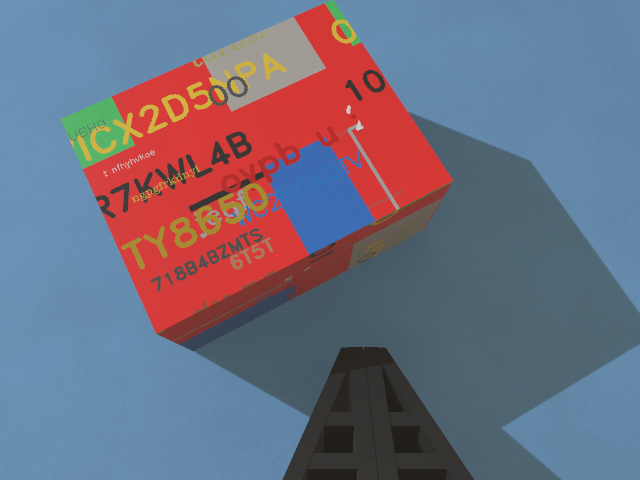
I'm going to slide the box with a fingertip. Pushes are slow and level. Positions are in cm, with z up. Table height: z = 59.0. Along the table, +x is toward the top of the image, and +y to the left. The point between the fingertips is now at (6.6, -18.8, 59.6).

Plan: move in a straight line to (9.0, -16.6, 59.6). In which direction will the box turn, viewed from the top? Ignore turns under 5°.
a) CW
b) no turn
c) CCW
a
